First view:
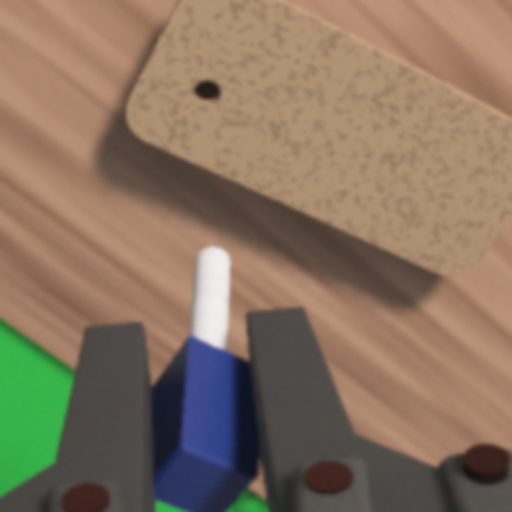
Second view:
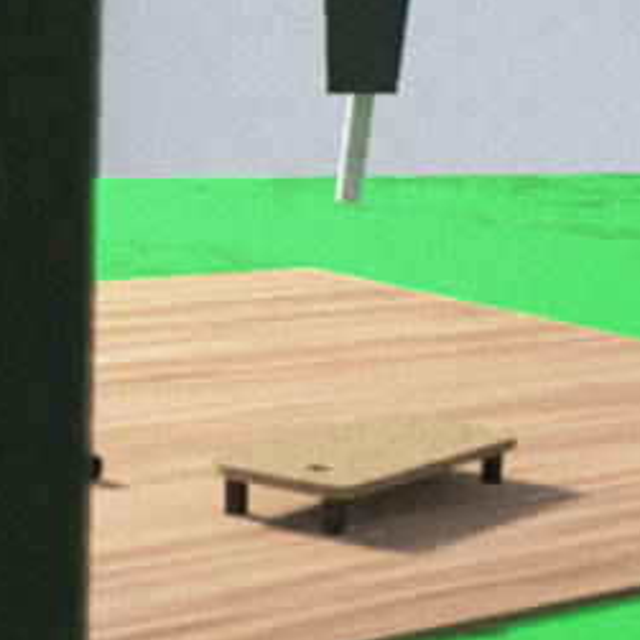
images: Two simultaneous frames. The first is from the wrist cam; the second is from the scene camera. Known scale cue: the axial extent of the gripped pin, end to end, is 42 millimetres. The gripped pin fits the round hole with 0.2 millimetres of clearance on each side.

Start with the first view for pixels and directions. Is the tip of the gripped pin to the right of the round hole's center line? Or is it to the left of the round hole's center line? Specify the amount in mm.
0 mm
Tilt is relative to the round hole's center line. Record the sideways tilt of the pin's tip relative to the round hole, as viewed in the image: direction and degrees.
Right, 3°
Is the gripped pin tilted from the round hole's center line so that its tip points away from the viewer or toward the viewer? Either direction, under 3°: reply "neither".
Toward
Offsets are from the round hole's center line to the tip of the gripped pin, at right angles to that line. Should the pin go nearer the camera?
Yes
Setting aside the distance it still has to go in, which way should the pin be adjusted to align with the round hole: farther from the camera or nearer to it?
Nearer
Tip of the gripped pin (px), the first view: (212, 262)
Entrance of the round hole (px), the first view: (207, 92)
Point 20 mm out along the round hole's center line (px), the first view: (208, 138)
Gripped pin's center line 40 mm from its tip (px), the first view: (200, 472)
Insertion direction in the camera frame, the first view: [-0.04, -0.55, 0.83]
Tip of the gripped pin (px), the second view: (348, 201)
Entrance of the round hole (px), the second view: (319, 468)
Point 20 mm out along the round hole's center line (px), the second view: (323, 370)
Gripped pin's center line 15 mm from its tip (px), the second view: (358, 123)
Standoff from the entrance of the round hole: 54 mm
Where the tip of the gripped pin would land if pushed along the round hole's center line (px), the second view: (336, 469)
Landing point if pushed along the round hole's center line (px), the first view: (208, 111)
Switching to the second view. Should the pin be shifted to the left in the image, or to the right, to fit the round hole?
It should be shifted to the left.
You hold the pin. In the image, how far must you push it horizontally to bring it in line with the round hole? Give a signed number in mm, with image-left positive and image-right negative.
+4 mm
